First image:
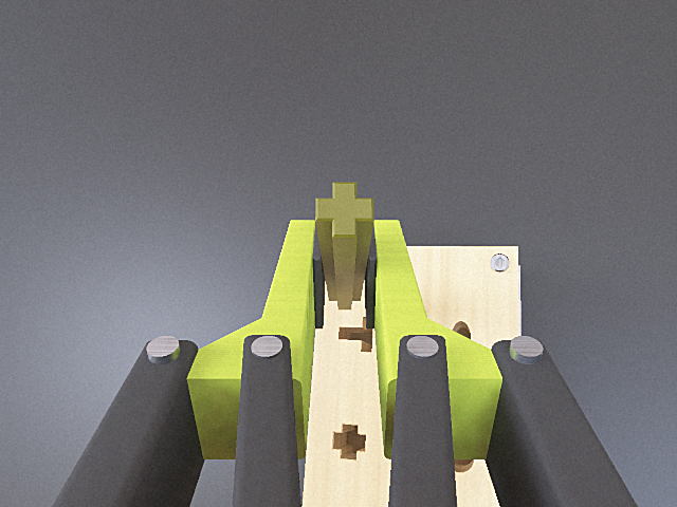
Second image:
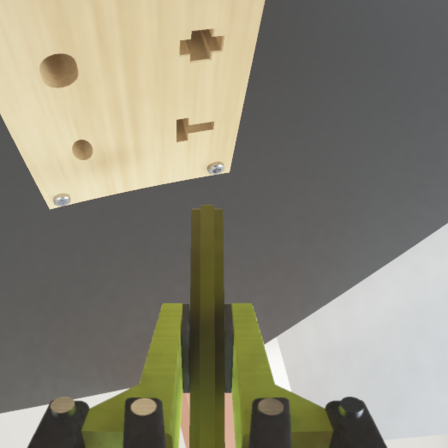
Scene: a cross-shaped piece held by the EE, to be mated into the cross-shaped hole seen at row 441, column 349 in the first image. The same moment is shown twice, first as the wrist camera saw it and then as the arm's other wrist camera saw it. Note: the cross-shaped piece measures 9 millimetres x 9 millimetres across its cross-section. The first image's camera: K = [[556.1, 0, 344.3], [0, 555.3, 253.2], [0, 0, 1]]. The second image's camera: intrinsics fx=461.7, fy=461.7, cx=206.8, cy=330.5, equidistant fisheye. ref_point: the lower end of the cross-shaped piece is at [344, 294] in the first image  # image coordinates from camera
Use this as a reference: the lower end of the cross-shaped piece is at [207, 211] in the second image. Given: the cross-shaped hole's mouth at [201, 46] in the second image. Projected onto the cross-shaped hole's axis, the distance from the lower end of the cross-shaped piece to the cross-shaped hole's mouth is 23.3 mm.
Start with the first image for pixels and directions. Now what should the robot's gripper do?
Tilt the cross-shaped piece's back end 14° left, pivoting on its tip. Turn it 4° clockwise, as seen from its back end. Move the cross-shaped piece 4.3 mm left and 41.4 mm toward the bottom of the picture. Then slide it straight in.
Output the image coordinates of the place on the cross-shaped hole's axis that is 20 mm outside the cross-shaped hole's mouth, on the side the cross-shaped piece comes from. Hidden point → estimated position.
[332, 447]
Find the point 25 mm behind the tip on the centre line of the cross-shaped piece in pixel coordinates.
[344, 276]
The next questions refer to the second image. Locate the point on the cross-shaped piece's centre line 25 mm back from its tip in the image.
[207, 295]
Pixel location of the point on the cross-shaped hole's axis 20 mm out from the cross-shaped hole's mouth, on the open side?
[223, 107]
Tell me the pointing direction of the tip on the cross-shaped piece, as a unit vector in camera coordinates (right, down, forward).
[0.00, -0.98, 0.20]
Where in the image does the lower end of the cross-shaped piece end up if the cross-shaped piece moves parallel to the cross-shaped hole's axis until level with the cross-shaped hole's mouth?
[189, 146]
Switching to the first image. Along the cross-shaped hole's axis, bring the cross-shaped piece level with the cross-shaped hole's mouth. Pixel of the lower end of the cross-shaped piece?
[361, 306]
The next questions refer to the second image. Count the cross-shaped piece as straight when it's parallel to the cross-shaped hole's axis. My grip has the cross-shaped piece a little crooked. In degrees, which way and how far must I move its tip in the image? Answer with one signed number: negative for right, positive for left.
14°
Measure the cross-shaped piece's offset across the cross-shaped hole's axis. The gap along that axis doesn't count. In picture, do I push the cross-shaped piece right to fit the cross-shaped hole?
Yes
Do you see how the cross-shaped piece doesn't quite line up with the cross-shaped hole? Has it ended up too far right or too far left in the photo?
It's ended up too far left.
